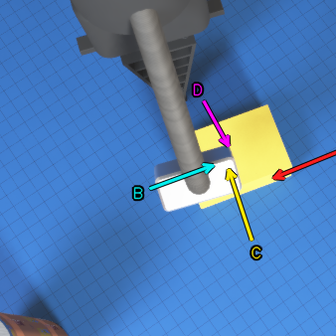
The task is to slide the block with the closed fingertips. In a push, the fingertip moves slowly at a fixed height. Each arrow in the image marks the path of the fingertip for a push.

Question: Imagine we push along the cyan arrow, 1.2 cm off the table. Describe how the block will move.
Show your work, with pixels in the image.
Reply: The push goes from (150, 188) to (212, 165).
In the image, it goes mostly right.
The center of mass is at (234, 157).
The push's line passes through the center of mass.
Pushing right, through the center of mass, slides it with almost no turn.
Answer: It slides along with almost no turn.
